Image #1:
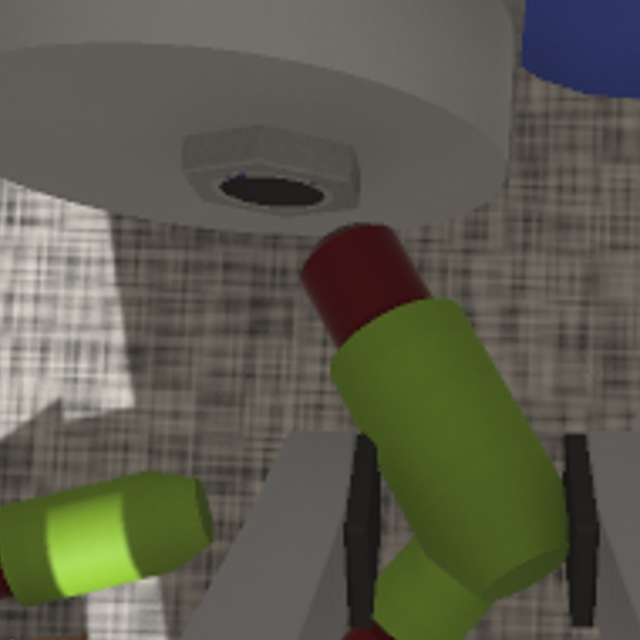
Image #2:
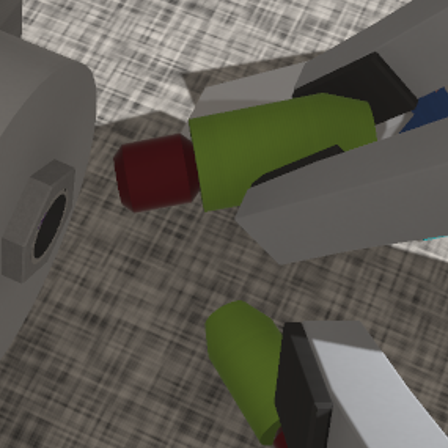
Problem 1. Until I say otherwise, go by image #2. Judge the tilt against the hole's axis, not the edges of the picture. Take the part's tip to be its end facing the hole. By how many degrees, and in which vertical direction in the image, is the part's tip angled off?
34° down
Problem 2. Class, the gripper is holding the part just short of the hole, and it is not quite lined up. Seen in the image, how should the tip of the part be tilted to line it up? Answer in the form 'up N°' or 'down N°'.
up 34°
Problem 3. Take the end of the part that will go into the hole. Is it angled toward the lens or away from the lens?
Toward the lens
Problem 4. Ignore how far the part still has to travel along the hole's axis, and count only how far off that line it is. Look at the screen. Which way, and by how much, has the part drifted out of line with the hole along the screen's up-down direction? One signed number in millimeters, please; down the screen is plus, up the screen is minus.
-12 mm
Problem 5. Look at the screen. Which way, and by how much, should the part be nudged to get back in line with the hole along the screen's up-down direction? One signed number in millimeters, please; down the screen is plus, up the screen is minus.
+12 mm
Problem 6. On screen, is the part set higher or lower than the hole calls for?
higher
